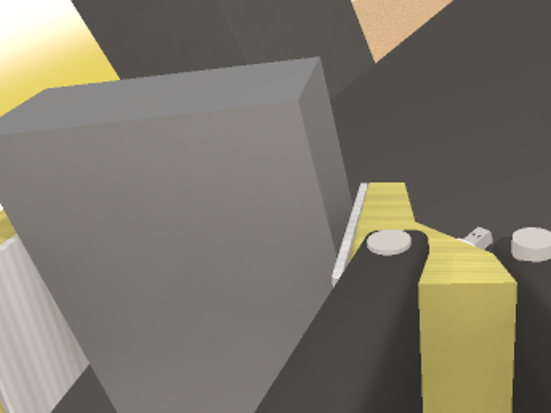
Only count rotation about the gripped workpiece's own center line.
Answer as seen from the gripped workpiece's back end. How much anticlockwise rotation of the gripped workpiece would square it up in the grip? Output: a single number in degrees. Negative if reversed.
-6

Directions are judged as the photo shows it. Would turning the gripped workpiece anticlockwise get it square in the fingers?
no

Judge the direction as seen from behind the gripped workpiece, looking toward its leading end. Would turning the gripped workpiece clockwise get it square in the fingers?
yes
